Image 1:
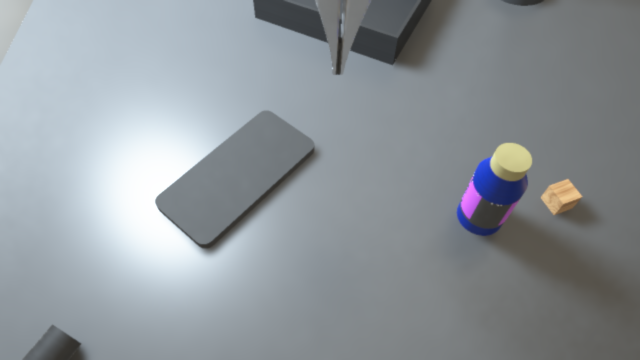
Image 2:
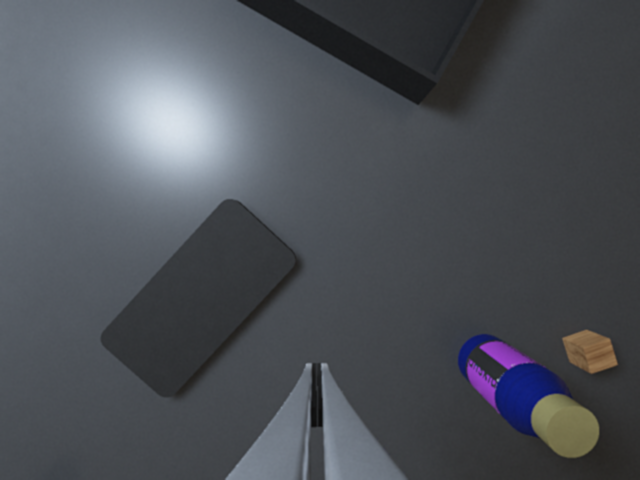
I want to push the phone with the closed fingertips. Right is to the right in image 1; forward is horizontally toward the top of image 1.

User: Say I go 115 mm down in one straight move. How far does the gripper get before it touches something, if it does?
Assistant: All the way
